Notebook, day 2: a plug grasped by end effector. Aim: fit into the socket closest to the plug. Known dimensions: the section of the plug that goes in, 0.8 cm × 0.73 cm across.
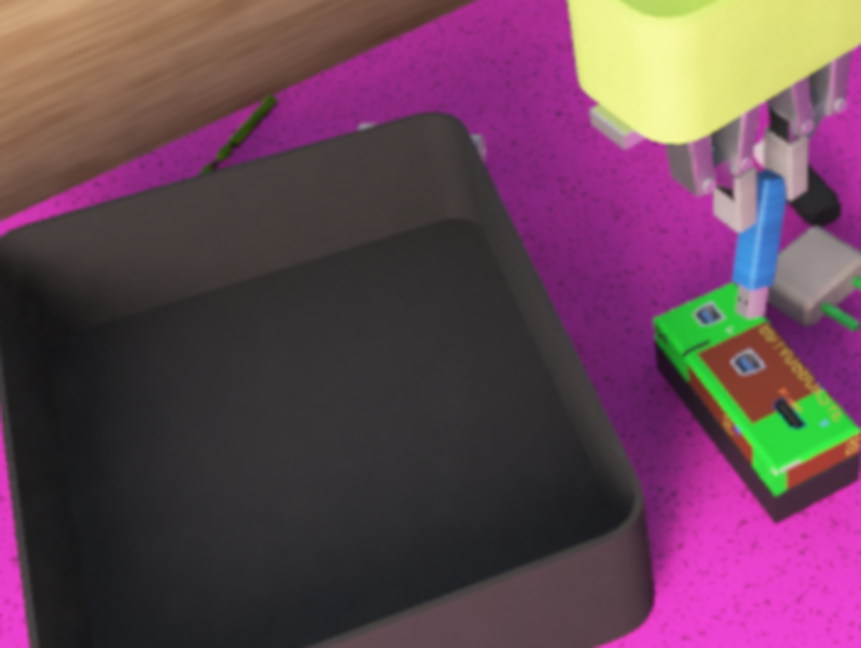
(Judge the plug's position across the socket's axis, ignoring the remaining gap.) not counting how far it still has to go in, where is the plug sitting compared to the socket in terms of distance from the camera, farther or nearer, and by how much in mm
farther, 3 mm

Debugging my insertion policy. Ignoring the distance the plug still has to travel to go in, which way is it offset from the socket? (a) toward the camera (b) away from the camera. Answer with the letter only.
b

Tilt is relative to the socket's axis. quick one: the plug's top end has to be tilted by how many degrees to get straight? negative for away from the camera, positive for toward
+21°

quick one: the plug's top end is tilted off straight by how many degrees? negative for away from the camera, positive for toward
-21°

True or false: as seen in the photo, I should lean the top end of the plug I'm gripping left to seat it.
True

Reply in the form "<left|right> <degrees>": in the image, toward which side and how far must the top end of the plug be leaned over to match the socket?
left 9
